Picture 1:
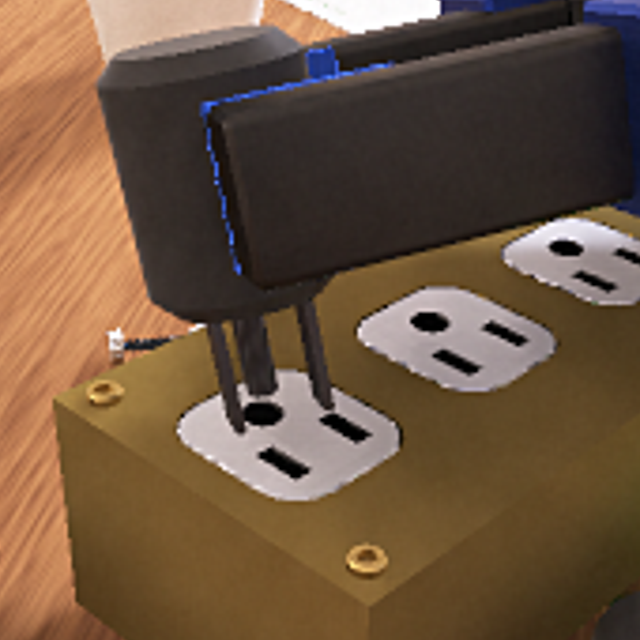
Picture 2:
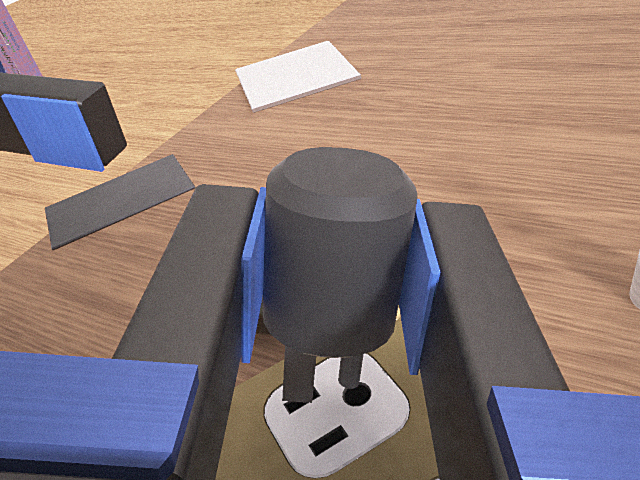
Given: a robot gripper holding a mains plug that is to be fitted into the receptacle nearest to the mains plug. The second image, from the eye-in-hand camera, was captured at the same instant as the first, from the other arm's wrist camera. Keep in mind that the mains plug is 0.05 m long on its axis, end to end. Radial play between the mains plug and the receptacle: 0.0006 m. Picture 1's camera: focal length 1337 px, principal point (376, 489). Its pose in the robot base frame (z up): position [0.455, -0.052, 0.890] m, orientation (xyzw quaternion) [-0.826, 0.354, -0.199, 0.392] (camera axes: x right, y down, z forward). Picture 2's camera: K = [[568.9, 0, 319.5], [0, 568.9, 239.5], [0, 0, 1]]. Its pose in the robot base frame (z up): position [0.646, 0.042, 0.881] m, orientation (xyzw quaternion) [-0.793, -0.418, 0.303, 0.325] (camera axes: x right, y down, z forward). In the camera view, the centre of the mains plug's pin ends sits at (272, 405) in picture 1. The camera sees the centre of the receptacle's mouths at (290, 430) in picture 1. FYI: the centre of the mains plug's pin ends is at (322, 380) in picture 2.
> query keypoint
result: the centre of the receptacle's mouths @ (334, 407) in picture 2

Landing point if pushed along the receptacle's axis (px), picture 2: (327, 396)
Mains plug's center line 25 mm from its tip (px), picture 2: (331, 288)
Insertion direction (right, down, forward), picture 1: [-0.05, 0.79, 0.61]
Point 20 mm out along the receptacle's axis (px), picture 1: (291, 312)
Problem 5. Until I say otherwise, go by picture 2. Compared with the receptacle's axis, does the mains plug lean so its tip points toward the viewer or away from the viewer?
Toward
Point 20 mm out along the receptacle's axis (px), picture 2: (315, 348)
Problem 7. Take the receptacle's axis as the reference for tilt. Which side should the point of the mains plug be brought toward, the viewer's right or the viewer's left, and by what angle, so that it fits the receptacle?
The viewer's right, 18°
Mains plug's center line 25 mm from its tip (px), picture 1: (236, 235)
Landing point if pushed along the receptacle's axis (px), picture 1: (272, 439)
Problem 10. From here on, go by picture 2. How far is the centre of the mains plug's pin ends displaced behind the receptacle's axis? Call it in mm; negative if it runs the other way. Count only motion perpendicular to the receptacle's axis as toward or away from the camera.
3.4
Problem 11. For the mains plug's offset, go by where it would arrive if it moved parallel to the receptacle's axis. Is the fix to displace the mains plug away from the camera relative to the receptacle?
No
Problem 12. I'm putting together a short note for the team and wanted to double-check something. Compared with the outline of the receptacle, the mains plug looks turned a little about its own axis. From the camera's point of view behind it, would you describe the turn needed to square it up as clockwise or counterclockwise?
Counterclockwise
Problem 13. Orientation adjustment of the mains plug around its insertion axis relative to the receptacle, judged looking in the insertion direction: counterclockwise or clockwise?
counterclockwise
